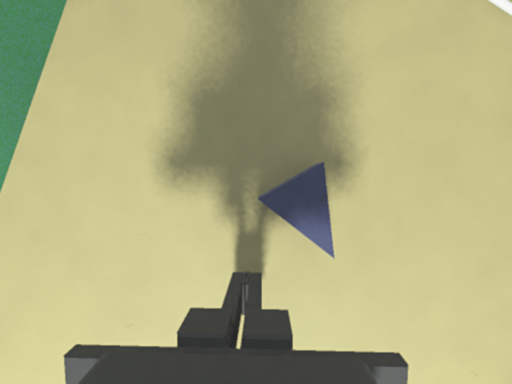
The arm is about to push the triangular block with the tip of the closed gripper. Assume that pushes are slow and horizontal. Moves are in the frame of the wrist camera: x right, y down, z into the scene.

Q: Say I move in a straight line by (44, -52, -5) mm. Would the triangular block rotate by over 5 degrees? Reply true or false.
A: true
